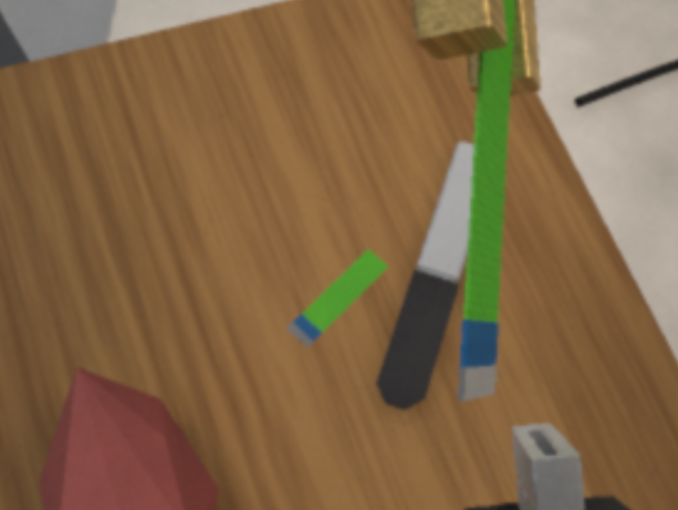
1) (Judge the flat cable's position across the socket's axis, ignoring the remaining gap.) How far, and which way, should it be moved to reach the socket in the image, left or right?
7.0 mm right
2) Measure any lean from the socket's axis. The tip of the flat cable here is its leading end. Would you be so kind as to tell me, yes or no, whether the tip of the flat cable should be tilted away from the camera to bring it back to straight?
Yes
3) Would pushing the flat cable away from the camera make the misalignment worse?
Yes
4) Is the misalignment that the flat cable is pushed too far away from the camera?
Yes
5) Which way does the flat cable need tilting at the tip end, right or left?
Right
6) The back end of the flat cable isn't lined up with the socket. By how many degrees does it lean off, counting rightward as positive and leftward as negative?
+8°
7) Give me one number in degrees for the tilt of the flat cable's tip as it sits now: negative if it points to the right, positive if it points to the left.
+8°
